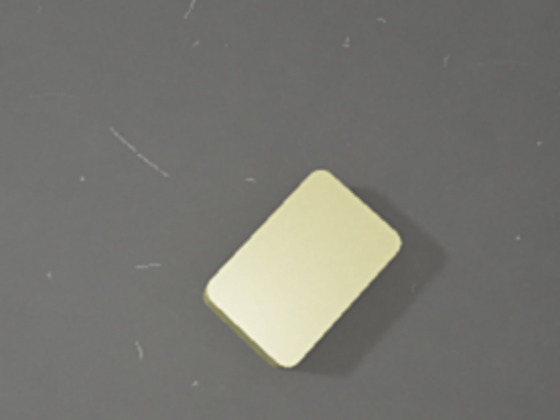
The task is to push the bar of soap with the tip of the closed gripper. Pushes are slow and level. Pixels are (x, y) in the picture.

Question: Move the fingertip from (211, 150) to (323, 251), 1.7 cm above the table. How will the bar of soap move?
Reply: It slides, and turns clockwise by about 30° (seen from above).
